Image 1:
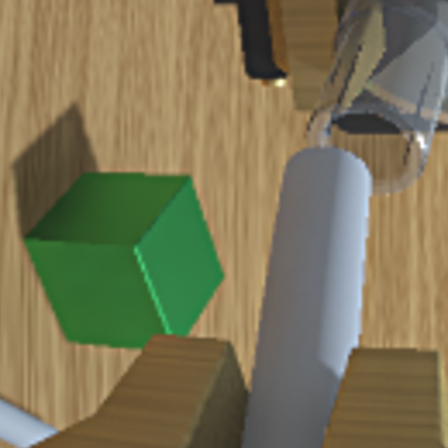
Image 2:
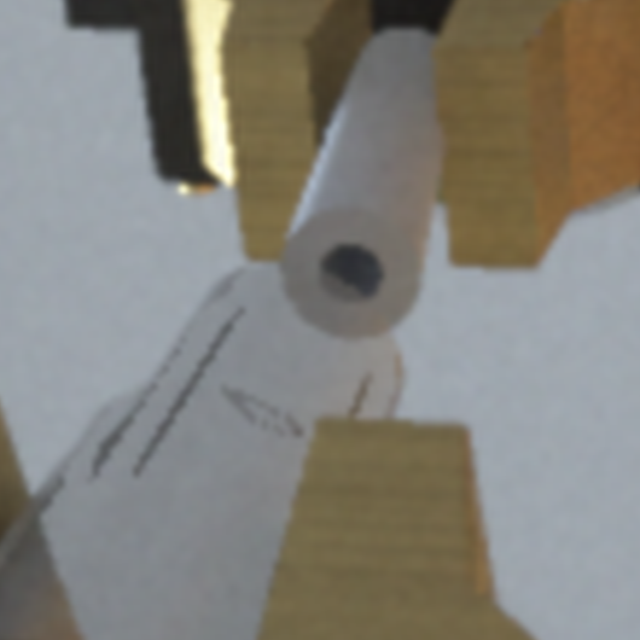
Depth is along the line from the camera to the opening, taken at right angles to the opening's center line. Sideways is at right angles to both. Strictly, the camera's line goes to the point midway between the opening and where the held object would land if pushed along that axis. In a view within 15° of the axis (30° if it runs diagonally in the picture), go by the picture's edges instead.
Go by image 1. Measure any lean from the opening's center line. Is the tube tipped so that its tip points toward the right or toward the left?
Its tip points toward the left.
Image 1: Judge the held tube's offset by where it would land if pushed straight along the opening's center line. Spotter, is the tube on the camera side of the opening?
Yes
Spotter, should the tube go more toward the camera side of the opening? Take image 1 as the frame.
No
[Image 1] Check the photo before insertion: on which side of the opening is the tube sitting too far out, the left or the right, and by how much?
The left, 3 mm
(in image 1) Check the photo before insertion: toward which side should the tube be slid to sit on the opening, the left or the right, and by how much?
The right, 3 mm
